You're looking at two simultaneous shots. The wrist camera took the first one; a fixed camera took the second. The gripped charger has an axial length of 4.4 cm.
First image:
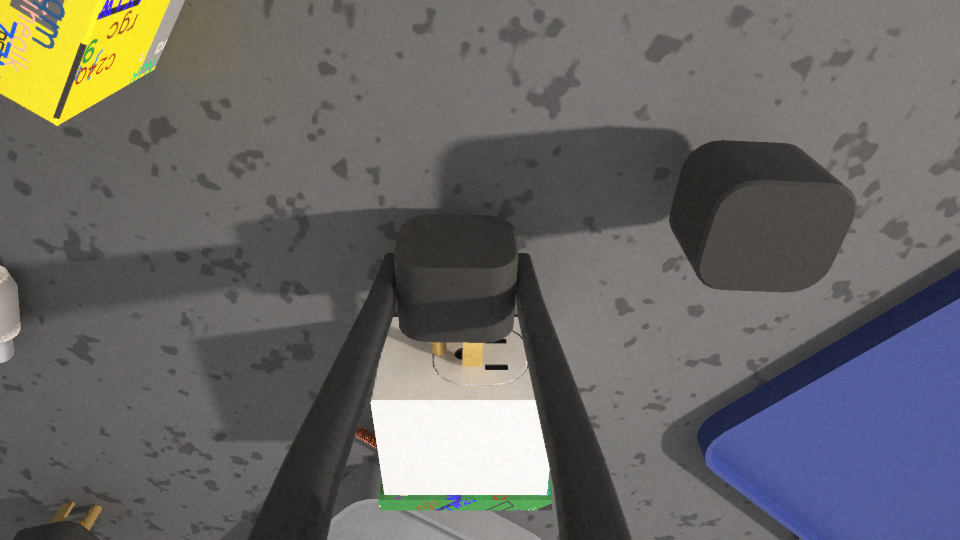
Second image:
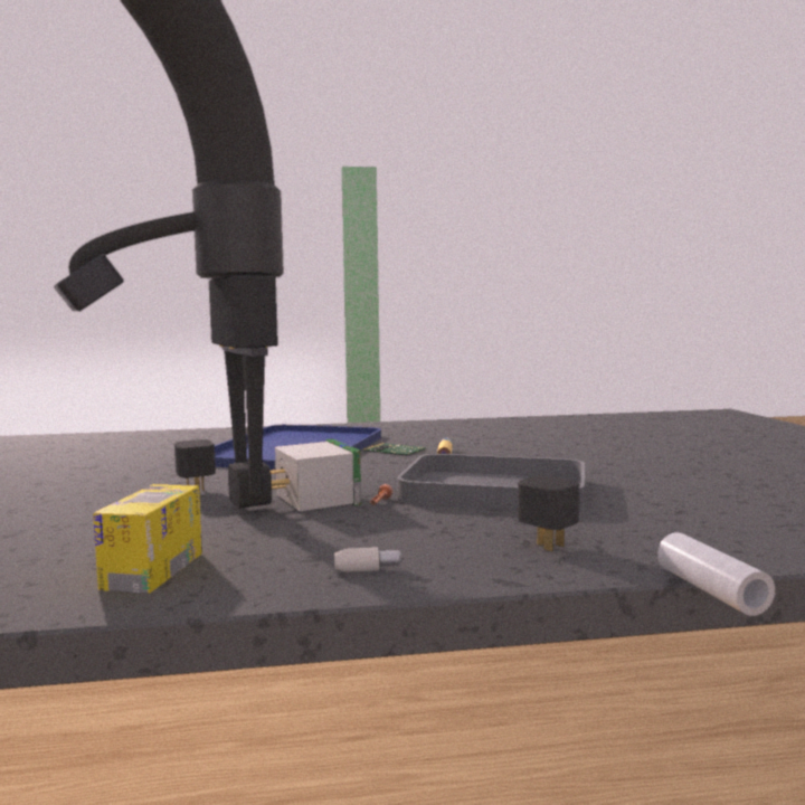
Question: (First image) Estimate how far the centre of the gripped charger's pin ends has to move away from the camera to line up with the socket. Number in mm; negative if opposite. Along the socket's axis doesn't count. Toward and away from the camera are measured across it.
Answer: -0.6

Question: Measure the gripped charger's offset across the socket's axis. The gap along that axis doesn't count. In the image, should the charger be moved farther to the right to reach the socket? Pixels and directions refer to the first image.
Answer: Yes

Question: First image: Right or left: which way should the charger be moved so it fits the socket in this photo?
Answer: right

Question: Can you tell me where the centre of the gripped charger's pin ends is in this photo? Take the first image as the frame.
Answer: (457, 352)

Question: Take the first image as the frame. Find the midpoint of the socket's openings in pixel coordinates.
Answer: (480, 353)

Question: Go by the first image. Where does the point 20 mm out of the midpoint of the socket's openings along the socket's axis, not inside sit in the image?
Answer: (480, 306)

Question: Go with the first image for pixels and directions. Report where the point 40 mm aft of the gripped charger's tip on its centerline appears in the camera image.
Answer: (456, 250)

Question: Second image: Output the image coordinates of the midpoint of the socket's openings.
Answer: (284, 477)

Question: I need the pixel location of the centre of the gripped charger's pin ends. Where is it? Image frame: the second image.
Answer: (287, 479)

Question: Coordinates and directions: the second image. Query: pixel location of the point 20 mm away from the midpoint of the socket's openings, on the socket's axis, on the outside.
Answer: (260, 480)

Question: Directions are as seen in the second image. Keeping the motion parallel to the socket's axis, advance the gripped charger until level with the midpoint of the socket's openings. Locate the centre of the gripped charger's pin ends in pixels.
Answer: (287, 479)

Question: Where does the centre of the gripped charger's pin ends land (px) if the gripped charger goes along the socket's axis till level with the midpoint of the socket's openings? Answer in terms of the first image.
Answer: (457, 352)

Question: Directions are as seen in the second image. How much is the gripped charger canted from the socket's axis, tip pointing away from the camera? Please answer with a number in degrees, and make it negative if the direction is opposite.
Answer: -1.1

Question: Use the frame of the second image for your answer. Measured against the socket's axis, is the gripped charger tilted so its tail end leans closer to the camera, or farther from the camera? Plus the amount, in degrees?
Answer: farther, 1.1°

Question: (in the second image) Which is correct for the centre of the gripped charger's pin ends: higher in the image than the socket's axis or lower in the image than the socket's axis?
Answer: lower

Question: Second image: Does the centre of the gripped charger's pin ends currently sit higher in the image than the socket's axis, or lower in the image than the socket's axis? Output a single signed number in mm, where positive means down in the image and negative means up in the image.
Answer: 2.3
